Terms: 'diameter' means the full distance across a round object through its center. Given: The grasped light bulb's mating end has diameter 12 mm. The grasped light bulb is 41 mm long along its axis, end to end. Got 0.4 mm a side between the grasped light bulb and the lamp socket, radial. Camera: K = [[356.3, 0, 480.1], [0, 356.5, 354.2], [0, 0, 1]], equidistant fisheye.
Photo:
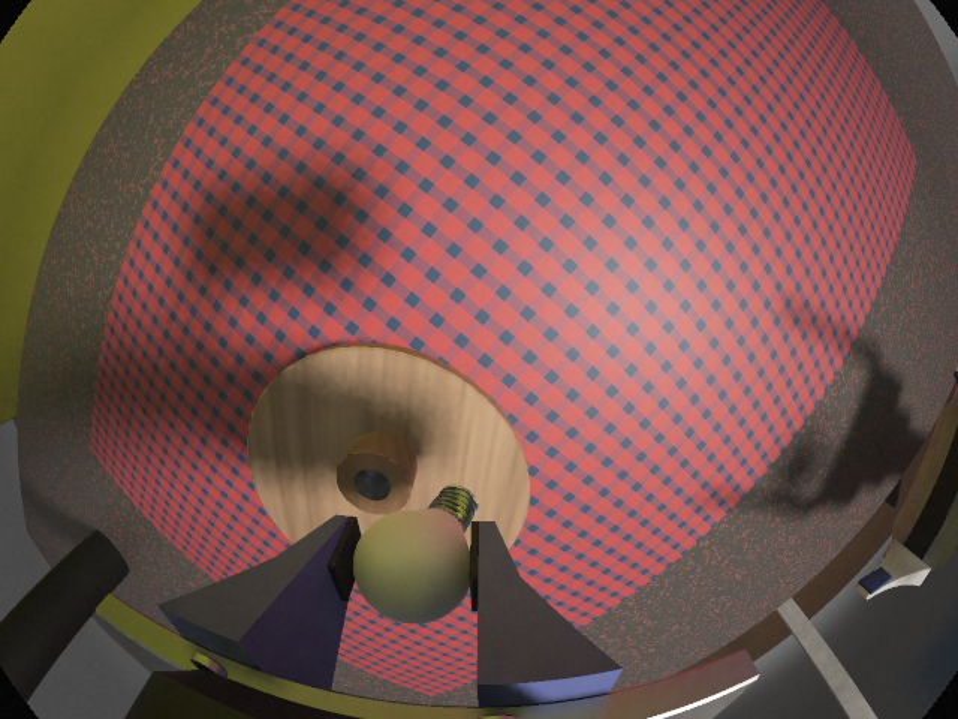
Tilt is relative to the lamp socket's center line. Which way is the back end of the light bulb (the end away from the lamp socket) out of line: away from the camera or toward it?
Away from the camera

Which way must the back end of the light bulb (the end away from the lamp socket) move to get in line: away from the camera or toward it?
Toward it

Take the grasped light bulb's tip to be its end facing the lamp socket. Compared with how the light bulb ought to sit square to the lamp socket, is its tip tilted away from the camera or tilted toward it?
Toward it

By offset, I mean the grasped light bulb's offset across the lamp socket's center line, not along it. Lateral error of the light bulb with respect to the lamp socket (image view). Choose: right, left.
Right

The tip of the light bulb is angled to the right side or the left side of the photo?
It is angled to the right side.

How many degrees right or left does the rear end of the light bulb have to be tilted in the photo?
18° right.

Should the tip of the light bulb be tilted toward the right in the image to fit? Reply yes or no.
no

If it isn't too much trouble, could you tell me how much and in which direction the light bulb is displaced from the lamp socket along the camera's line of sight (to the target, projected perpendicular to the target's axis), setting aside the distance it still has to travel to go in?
15 mm toward the camera

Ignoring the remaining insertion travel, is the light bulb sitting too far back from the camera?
No.
